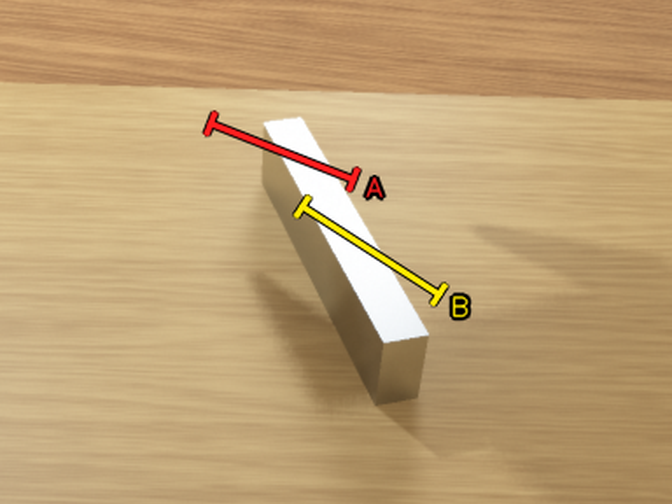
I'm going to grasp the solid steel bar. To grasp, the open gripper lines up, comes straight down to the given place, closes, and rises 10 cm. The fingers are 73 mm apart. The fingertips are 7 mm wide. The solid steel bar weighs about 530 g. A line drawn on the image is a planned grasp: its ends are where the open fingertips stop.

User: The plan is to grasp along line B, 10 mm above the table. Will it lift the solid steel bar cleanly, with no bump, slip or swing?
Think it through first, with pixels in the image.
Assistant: Open fingertips: (302, 206) and (439, 294)
Way in: a finger hits the solid steel bar at (296, 168).
Answer: No.
